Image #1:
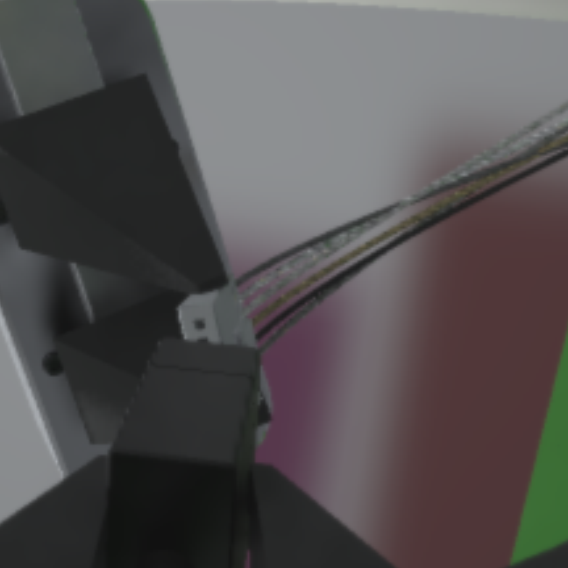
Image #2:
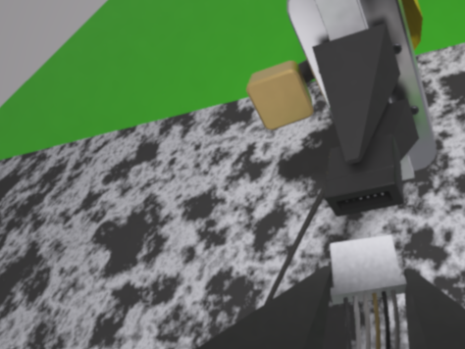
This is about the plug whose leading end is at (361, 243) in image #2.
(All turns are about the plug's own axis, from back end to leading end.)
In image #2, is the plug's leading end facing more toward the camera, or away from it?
away

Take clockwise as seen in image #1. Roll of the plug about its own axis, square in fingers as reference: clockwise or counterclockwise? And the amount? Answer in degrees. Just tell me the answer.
clockwise, 3 deg

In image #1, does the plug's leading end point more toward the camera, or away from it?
toward
